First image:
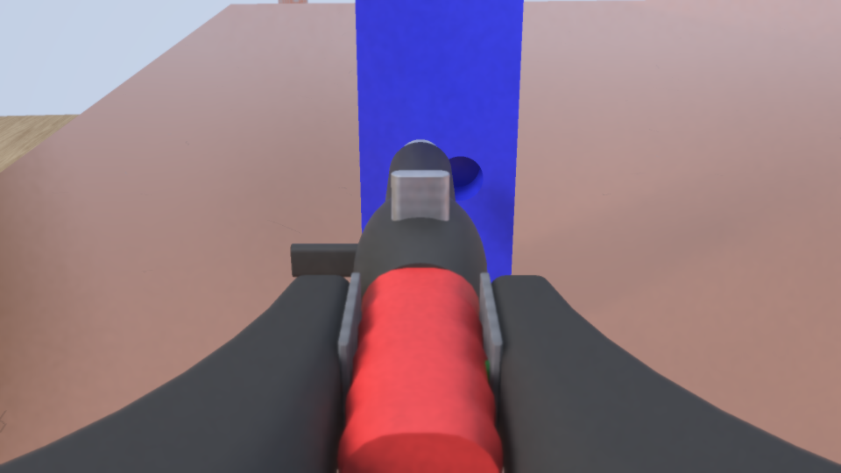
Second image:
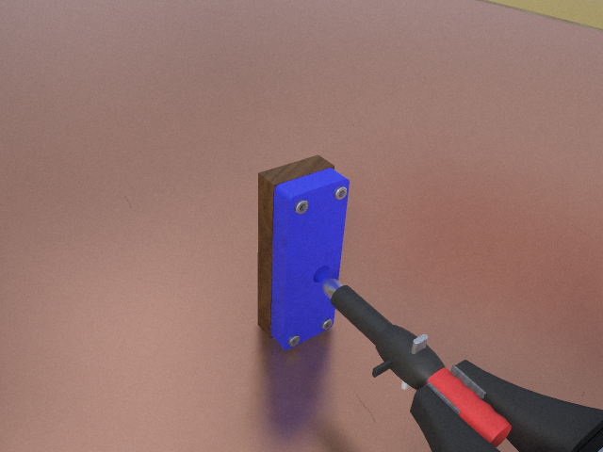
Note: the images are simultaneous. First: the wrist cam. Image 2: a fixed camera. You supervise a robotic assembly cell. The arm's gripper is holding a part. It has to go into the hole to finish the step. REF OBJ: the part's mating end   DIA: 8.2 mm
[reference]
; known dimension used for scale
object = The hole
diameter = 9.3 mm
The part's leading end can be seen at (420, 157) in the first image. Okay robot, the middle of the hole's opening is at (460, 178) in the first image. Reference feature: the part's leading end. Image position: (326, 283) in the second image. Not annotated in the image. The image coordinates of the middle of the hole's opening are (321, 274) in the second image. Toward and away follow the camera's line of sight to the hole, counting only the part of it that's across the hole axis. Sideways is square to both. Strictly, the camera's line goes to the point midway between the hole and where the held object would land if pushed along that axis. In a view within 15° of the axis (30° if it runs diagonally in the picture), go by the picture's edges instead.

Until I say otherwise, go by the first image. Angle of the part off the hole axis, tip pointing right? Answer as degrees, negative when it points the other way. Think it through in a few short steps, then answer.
Tip at (420, 157)
50 mm back along its center line: (420, 265)
If it were straight, that would be at (420, 265)
The difference has a component of 0.0 px right
At about 8.16 px/mm, that's 0.0 / 8.16 = 0.0 mm
Its back end leans asin(0.0 / 50) = 0° that way
So: 0
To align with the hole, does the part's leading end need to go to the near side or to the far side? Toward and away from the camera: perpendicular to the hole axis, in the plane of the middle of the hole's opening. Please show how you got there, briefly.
The first image: tip at (420, 157), hole at (460, 178)
The second image: tip at (326, 283), hole at (321, 274)
Let g be the gap along the axis, d the offset away from the first image's camera, and s the offset to the right in the first image
s ≈ -7.2 mm
In the first image it looks -5.0 mm out along the axis: 0.29 g + 0.95 d + 0.07 s = -5.0
In the second image it looks 4.3 mm out along the axis: 0.81 g + 0.49 d + 0.31 s = 4.3
Solving: g = 13.4 mm, d = -8.8 mm
So: far side
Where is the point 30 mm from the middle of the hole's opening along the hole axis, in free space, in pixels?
(468, 231)
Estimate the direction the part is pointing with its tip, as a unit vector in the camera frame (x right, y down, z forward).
[0.00, -0.36, 0.93]
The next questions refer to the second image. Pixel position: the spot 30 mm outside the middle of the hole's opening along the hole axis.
(363, 312)
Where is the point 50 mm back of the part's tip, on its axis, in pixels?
(408, 357)
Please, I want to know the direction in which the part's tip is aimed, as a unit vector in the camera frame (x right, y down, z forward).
[-0.59, -0.49, 0.64]
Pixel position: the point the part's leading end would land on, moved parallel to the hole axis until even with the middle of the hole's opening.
(308, 266)
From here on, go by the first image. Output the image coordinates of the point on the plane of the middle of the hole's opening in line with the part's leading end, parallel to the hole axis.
(420, 139)
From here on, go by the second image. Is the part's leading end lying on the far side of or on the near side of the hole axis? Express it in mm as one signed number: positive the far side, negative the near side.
-11.2
